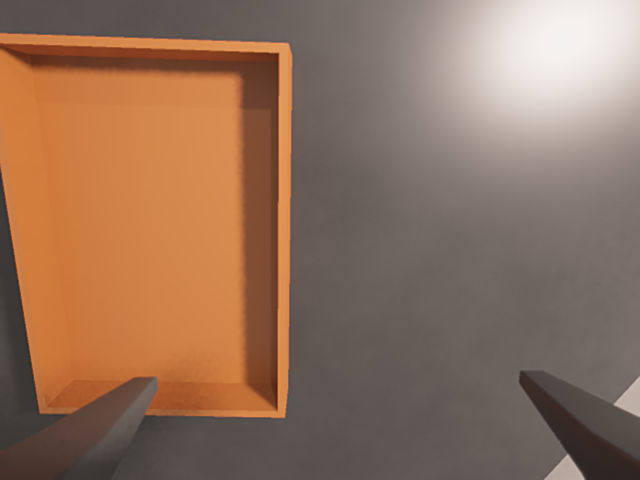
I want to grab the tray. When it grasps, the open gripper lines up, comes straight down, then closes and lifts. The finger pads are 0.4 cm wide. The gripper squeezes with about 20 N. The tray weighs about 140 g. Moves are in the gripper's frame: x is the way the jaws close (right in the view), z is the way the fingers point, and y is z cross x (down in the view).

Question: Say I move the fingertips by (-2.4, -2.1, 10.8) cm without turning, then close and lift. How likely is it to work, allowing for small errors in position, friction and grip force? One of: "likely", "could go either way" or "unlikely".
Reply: could go either way
